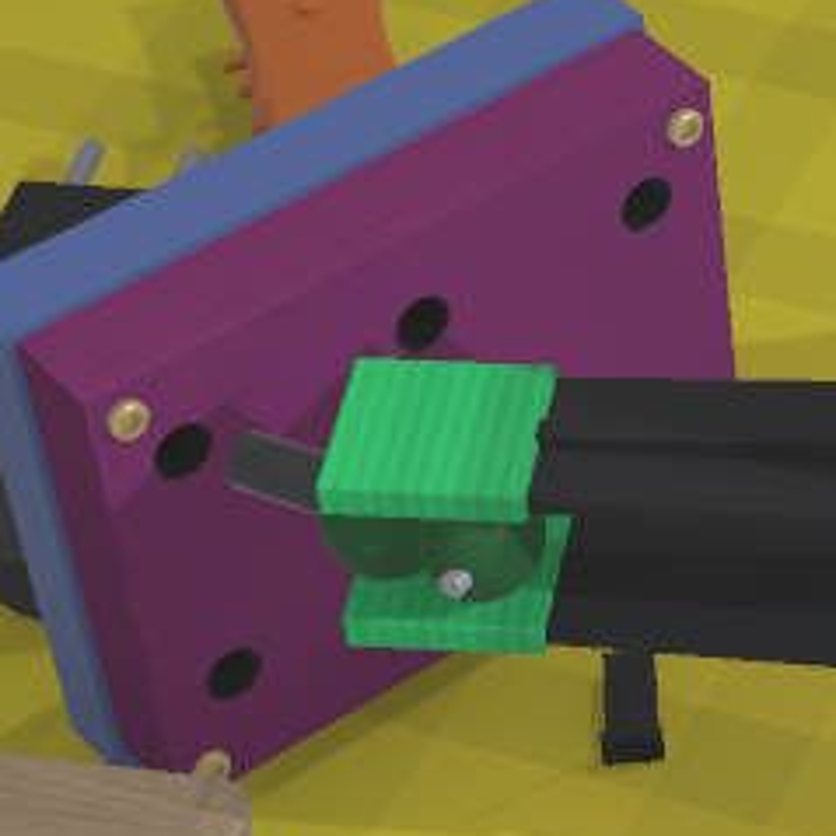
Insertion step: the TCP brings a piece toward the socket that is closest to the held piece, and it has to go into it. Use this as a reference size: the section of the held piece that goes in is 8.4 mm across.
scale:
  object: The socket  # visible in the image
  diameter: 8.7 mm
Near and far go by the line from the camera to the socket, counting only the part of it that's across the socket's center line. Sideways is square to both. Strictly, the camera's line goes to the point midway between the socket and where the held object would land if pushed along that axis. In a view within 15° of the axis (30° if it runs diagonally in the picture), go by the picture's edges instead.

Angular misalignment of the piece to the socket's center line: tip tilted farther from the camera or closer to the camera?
Closer
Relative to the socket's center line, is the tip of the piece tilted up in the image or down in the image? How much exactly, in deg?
Down, 20°
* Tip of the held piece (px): (244, 459)
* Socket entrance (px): (183, 452)
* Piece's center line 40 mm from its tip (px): (481, 535)
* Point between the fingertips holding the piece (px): (350, 501)
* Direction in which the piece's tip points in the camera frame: [-0.88, -0.26, 0.40]
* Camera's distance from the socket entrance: 55.0 cm
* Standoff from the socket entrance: 9.4 mm
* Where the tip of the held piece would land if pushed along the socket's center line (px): (207, 425)
